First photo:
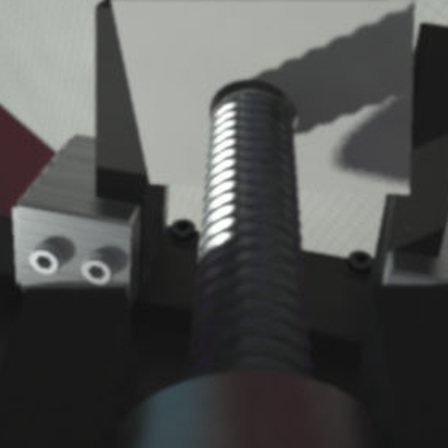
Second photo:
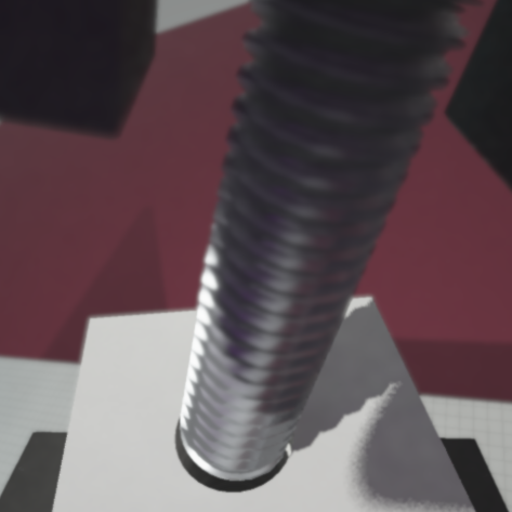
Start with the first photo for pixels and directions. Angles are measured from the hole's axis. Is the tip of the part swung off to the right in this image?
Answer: No.

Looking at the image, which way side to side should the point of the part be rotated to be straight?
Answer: Right

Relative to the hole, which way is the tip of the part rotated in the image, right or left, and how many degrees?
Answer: Left, 9 degrees
